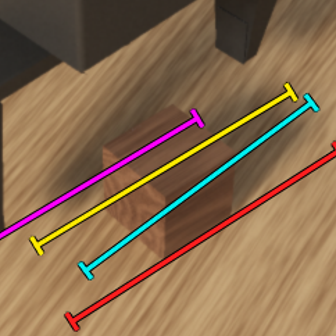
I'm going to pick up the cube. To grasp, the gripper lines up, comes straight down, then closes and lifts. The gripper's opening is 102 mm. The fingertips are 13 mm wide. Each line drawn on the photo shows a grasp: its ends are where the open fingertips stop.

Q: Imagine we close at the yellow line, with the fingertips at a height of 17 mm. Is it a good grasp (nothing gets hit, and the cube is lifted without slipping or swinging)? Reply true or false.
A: true
